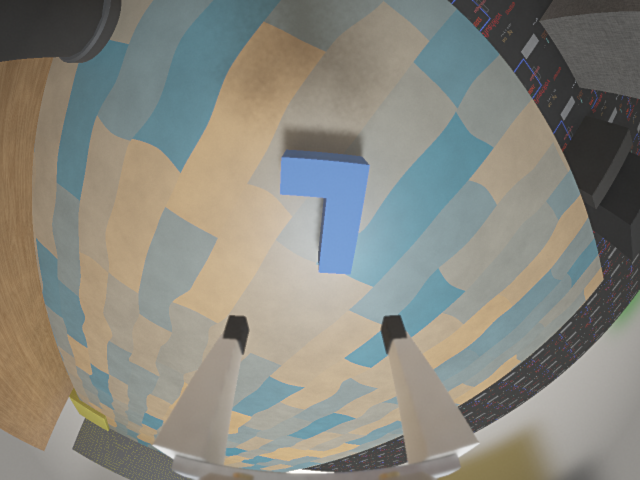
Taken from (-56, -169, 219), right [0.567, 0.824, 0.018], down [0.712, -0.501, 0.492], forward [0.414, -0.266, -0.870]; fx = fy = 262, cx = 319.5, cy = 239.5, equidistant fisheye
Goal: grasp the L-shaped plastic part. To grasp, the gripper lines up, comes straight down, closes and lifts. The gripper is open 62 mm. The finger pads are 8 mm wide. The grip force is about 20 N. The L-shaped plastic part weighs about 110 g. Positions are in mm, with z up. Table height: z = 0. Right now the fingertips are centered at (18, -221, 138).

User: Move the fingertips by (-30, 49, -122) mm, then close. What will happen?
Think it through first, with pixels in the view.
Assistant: Open fingertips: (304, 153) and (382, 155)
Their height above the table: 16 mm
Way in: a finger hits the L-shaped plastic part at (292, 164).
Answer: A finger hits the L-shaped plastic part on the way in.
